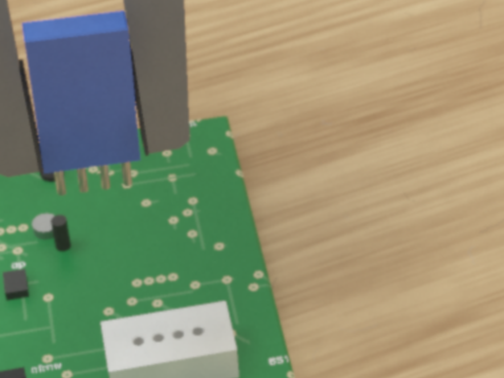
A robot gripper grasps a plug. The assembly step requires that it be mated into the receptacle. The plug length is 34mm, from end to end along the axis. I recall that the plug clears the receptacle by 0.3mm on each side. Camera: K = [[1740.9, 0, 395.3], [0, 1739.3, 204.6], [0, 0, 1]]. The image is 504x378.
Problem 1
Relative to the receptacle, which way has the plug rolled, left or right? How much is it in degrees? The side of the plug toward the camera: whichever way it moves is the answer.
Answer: 0.0°
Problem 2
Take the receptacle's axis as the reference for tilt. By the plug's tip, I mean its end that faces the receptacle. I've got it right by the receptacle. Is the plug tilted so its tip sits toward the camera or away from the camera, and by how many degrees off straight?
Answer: Tip away from the camera, 1.7°
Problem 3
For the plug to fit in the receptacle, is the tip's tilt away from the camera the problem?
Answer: Yes
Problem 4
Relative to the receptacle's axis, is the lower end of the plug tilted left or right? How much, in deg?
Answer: 1.4° left
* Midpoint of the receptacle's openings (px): (168, 335)
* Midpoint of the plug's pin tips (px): (94, 188)
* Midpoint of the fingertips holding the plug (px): (93, 155)
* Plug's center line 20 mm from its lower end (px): (83, 94)
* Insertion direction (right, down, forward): [-0.01, 0.72, 0.70]
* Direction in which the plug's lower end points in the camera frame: [-0.04, 0.70, 0.71]
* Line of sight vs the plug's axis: 45.4°
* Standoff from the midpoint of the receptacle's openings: 37.4 mm
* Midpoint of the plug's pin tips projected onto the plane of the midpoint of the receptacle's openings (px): (119, 342)
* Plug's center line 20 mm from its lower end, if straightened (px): (79, 92)
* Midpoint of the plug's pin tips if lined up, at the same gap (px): (148, 181)
